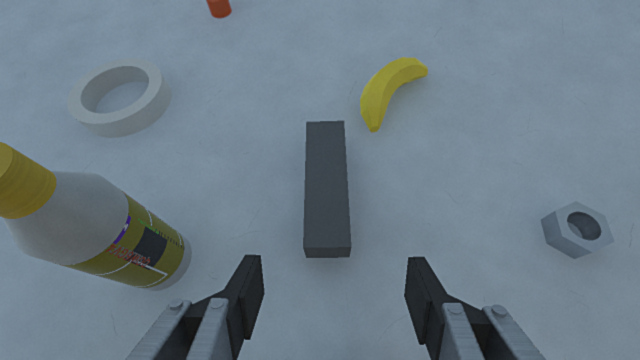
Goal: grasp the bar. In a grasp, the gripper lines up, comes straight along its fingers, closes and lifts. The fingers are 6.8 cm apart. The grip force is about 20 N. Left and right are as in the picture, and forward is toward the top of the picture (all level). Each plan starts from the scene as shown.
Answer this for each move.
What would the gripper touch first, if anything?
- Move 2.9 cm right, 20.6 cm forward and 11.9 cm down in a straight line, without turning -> The bar
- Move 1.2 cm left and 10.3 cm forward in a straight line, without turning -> Nothing
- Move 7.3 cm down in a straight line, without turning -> Nothing
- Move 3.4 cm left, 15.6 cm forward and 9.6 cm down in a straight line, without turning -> The bar
